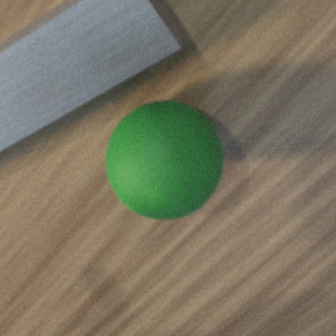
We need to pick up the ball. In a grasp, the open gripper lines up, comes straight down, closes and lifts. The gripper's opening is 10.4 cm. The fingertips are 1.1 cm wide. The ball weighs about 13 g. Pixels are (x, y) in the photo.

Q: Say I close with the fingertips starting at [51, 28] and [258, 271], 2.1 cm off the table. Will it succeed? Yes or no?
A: Yes
